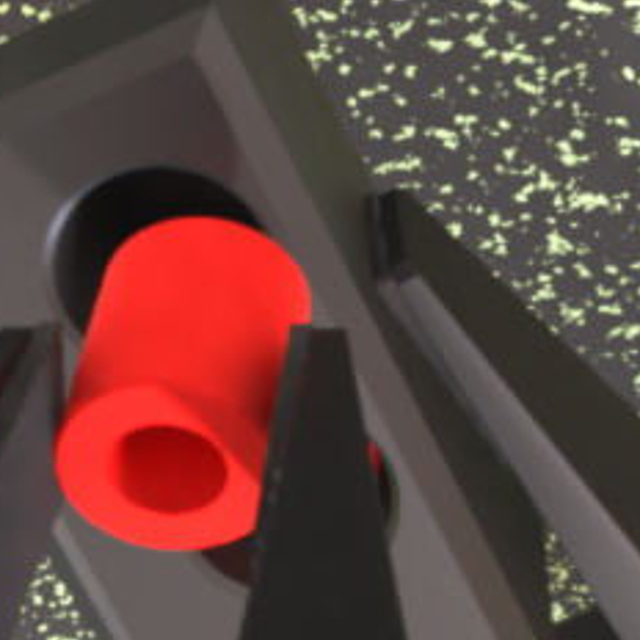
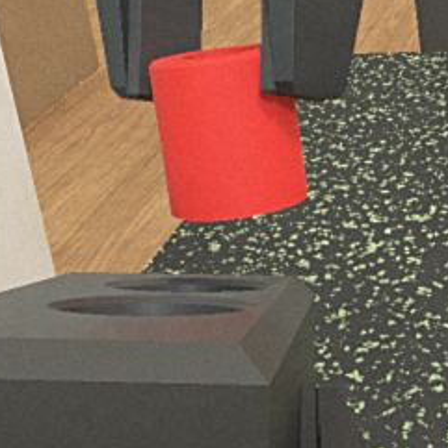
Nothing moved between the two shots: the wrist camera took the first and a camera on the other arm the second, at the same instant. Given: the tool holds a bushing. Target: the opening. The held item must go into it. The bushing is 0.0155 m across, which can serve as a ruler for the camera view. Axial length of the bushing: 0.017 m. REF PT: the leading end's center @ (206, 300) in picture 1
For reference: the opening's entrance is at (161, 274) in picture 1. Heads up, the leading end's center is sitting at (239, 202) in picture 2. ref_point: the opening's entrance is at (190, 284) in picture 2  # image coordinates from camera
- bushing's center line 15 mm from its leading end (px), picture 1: (172, 447)
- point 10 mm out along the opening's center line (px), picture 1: (140, 331)
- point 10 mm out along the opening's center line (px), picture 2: (192, 194)
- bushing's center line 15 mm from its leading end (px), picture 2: (220, 71)
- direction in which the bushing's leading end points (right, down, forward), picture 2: [0.13, 0.98, 0.12]
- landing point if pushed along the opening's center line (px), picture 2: (238, 285)
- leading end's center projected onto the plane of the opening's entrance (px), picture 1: (221, 250)
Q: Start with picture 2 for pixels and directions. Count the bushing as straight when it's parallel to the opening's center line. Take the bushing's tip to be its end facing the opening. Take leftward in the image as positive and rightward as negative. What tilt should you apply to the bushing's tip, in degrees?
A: 9°
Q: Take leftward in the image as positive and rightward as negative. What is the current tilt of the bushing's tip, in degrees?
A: -9°
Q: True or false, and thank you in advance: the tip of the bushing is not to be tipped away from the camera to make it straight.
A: True
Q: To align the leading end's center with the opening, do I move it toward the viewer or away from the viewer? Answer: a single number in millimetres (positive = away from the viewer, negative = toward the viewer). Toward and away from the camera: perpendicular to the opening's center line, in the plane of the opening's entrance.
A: 0.9
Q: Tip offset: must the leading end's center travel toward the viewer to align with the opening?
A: no
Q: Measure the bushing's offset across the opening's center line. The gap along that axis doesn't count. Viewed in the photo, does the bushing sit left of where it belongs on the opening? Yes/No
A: No
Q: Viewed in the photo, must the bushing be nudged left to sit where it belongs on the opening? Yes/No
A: Yes
